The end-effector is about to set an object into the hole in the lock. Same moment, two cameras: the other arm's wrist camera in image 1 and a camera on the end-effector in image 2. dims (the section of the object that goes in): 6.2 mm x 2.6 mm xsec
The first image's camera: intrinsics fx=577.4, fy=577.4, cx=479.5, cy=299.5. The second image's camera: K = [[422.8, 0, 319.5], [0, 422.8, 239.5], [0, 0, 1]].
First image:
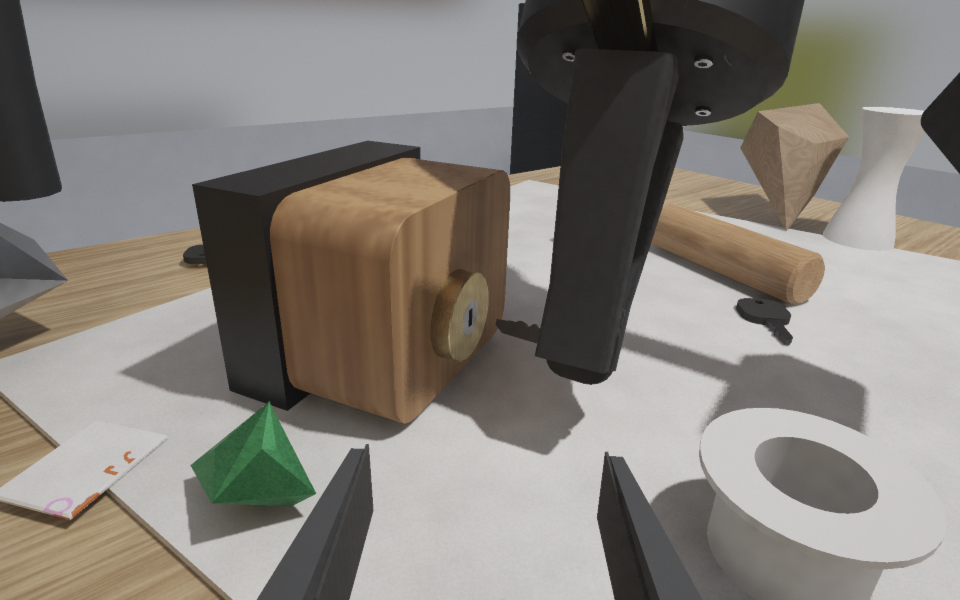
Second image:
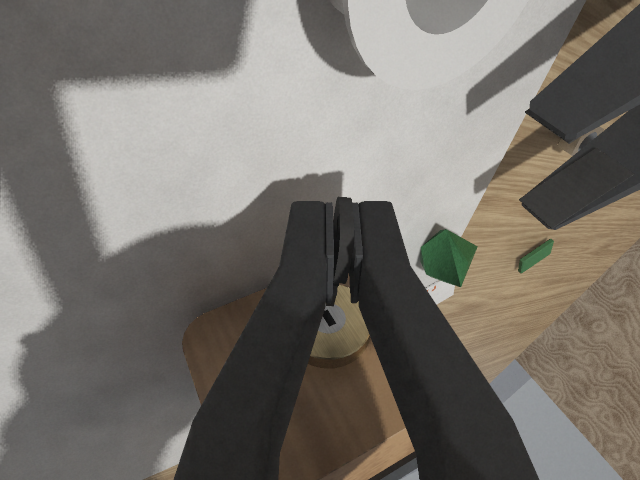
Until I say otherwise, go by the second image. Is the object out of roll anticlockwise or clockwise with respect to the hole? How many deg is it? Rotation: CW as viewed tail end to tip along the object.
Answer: Clockwise, 28 degrees
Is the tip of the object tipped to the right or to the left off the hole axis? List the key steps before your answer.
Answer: Tip at (329, 303)
30 mm back along its center line: (341, 240)
If it were straight, that would be at (331, 243)
The difference has a component of 9.5 px to the right
At about 3.58 px/mm, that's 9.5 / 3.58 = 2.7 mm
Its tail end leans asin(2.7 / 30) = 5° that way, so its tip points to the left
Answer: Left
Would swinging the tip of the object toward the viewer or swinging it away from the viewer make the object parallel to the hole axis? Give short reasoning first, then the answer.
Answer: Tip at (329, 303)
30 mm back along its center line: (341, 240)
If it were straight, that would be at (331, 243)
The difference has a component of 3.9 px away from the viewer
At about 2.66 px/mm, that's 3.9 / 2.66 = 1.5 mm
Its tail end leans asin(1.5 / 30) = 3° that way, so its tip points toward the viewer
Answer: Away
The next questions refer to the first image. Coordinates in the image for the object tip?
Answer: (497, 321)
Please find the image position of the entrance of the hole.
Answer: (470, 317)
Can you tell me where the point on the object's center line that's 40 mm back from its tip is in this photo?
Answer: (614, 355)
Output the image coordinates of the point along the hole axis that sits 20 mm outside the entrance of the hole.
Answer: (525, 330)
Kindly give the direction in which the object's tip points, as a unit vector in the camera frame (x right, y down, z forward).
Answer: [-0.86, -0.24, 0.45]
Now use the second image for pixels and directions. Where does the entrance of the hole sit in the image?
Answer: (328, 318)
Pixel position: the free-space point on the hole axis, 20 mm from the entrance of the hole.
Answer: (329, 283)
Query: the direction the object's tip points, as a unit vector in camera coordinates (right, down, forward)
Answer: [-0.09, 0.70, 0.71]
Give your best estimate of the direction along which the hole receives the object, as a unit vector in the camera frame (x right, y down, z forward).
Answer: [0.00, 0.67, 0.74]
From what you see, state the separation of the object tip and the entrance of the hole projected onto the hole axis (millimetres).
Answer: 10.0 mm
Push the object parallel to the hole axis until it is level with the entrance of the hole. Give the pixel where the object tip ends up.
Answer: (329, 319)
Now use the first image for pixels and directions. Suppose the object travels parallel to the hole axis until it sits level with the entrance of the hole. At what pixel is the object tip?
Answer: (470, 315)
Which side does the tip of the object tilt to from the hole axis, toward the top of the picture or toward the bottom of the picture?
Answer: Up
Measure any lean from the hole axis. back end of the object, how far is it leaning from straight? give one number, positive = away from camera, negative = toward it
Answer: -5°
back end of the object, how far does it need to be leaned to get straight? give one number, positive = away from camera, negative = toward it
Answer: +5°
